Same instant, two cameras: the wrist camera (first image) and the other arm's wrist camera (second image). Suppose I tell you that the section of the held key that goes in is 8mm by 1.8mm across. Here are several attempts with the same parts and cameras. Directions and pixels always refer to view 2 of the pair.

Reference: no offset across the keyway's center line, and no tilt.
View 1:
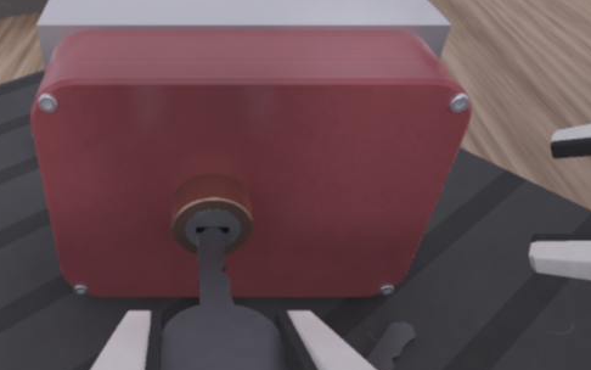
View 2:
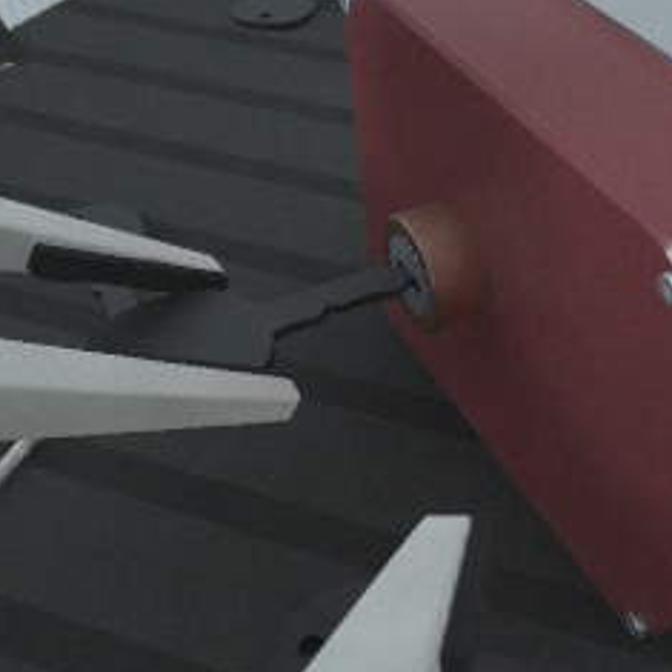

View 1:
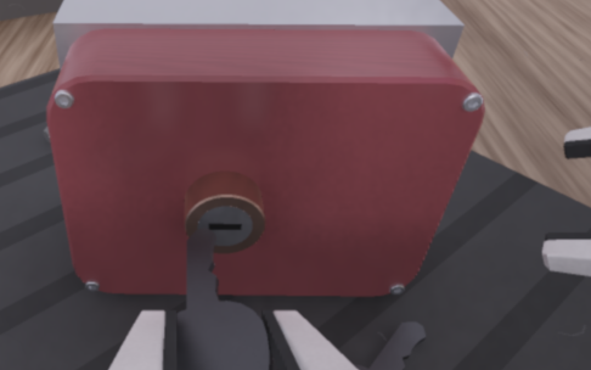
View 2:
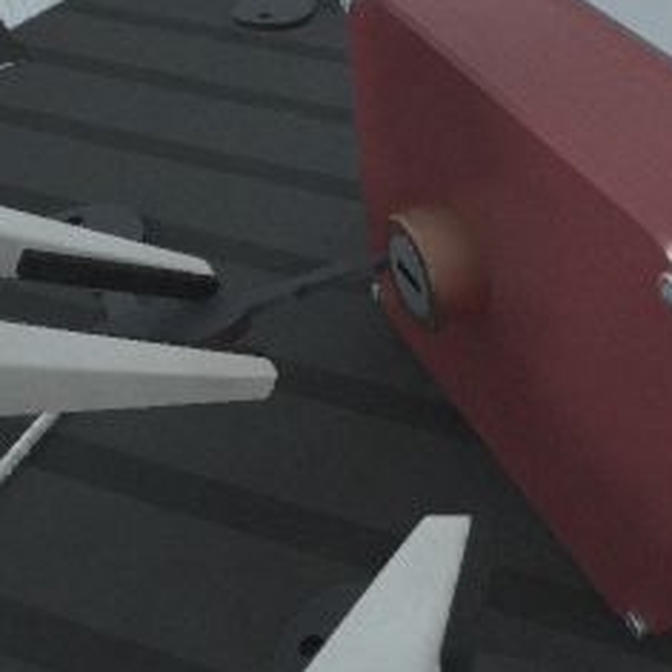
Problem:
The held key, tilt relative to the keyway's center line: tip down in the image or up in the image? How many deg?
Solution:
0°
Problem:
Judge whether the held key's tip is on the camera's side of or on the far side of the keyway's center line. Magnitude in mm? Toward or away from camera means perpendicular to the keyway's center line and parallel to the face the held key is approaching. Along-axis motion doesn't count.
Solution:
Far side, 4 mm
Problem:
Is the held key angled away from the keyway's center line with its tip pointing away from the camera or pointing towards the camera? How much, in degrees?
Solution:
0°
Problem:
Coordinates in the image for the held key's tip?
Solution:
(385, 260)
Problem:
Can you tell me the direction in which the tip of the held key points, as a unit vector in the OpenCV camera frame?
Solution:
[0.84, -0.31, 0.45]

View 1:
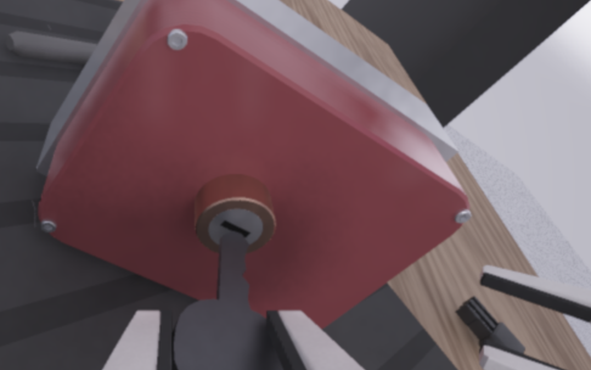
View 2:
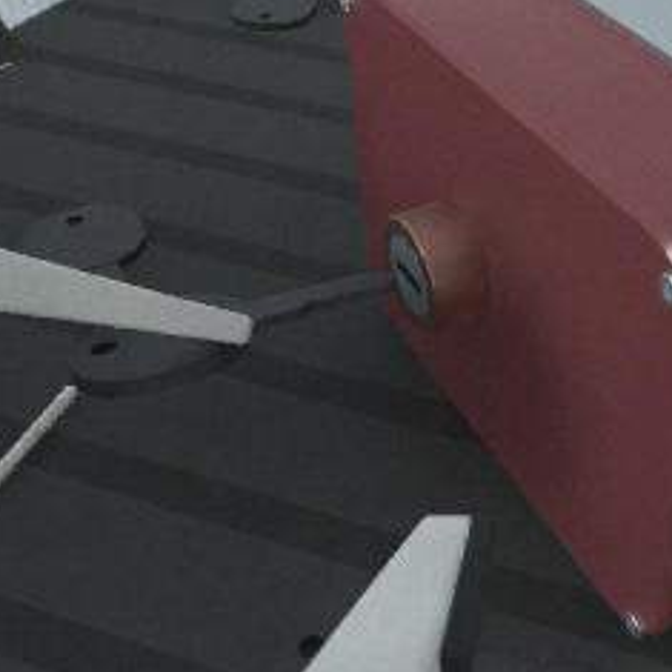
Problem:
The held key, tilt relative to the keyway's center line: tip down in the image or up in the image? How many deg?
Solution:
Down, 4°
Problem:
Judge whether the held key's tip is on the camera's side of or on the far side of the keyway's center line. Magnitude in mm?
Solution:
0 mm
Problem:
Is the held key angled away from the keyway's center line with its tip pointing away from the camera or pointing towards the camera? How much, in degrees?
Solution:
Towards, 5°
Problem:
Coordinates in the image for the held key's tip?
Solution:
(395, 279)
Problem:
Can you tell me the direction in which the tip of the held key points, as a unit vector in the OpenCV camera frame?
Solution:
[0.90, -0.25, 0.36]

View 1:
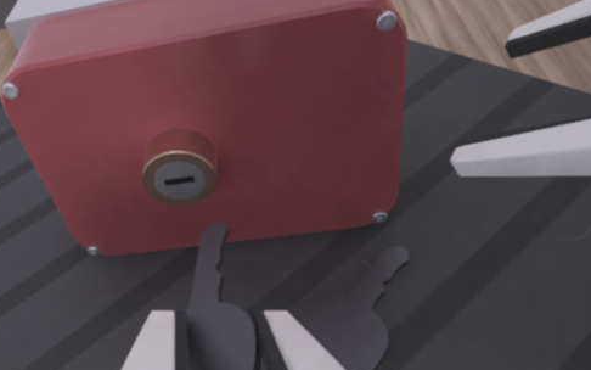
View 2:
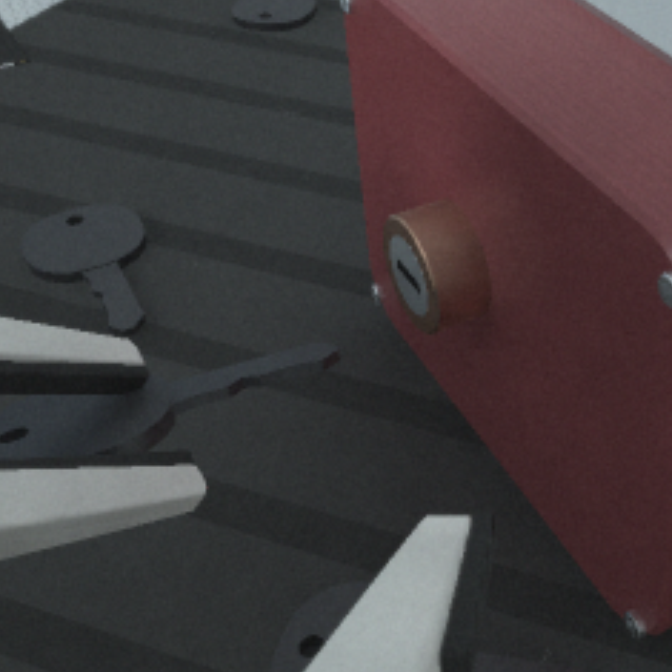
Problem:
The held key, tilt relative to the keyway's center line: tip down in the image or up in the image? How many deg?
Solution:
Down, 4°
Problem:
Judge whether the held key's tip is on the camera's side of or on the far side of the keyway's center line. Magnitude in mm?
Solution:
Camera's side, 7 mm
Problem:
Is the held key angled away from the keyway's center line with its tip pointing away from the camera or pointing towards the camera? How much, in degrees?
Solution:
Towards, 5°
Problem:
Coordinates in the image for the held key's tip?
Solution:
(337, 352)
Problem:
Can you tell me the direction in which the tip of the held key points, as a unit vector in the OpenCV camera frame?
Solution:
[0.90, -0.25, 0.36]

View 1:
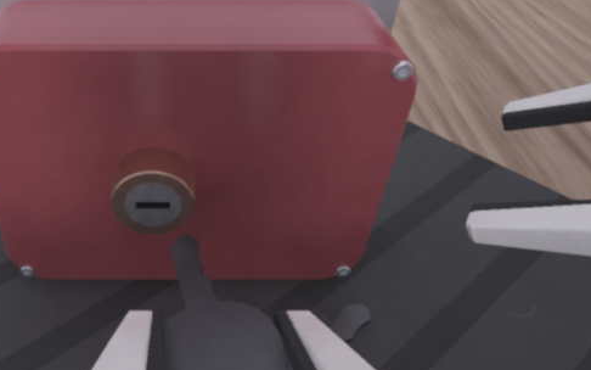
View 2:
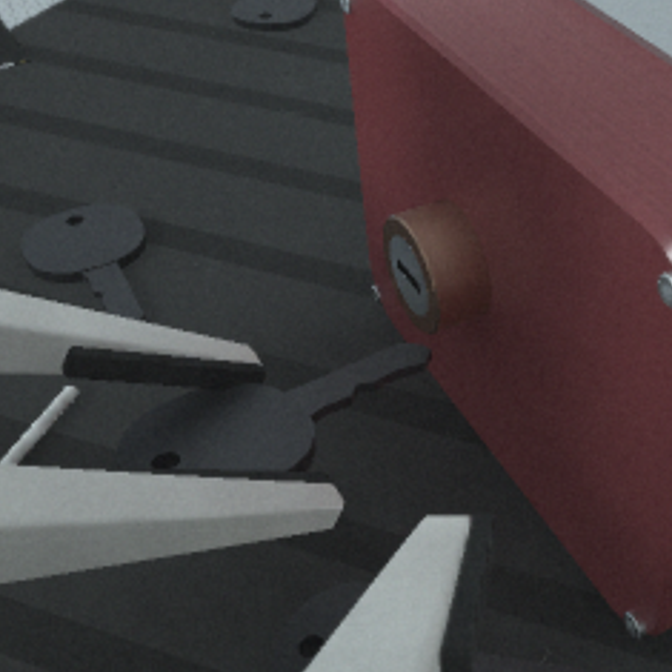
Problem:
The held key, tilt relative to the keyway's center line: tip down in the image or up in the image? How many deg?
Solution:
Up, 3°
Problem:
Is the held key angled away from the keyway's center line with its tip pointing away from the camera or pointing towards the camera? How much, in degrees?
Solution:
Away, 11°
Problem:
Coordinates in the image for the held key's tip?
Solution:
(427, 351)
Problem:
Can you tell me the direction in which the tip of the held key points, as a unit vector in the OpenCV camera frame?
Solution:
[0.73, -0.32, 0.61]

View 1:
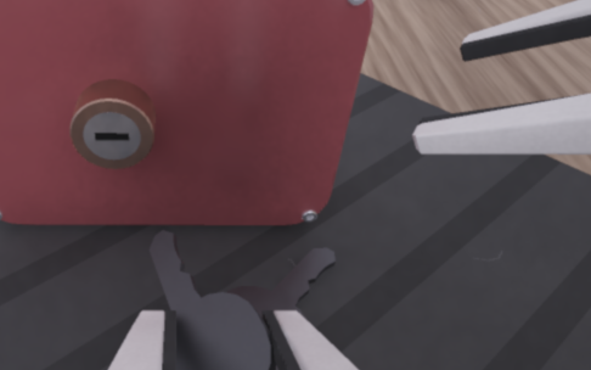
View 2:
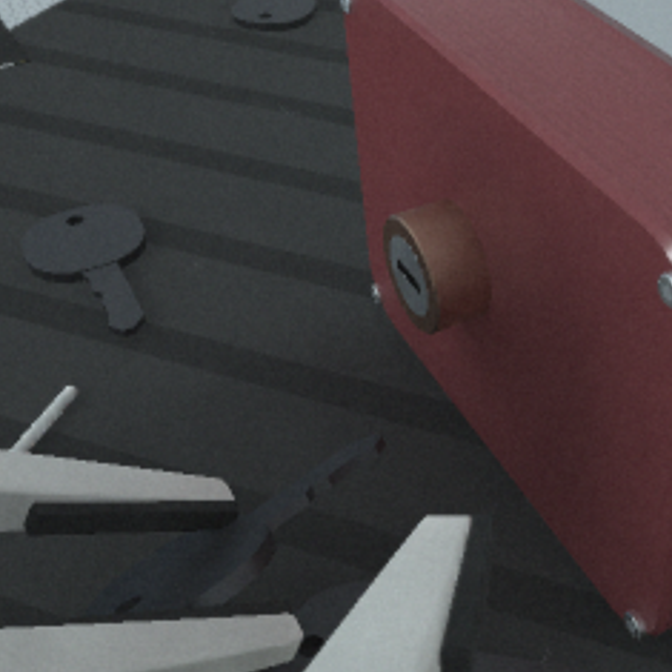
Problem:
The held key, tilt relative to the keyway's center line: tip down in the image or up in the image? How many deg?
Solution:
Up, 11°
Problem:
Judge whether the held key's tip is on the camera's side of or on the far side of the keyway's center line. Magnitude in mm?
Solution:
Far side, 6 mm
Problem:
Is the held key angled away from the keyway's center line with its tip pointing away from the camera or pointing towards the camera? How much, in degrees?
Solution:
Away, 13°
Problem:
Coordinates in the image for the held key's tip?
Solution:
(379, 439)
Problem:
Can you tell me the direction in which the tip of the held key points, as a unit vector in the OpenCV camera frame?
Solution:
[0.65, -0.43, 0.63]
